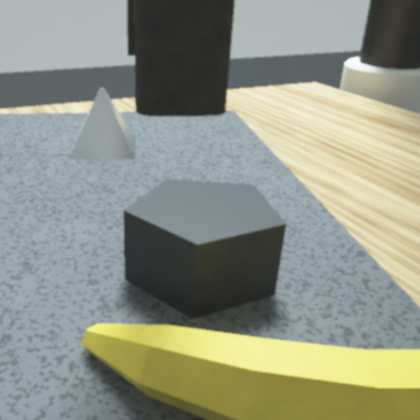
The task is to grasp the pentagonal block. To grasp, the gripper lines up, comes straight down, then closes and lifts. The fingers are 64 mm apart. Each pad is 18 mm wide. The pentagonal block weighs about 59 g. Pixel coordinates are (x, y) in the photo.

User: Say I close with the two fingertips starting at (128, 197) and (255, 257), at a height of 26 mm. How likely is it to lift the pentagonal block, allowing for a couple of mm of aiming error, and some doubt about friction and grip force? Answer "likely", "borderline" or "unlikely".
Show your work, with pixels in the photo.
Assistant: Way in: clear.
The fingers overlap it by 4 mm from their tips.
Width at the pads: 50 mm
Once gripped, the pads press on it about 20° from head-on.
Weight: about 59 g
Center of mass: (202, 241), 10 mm horizontally from the middle of where it's gripped
The pads can hold that.
Answer: likely
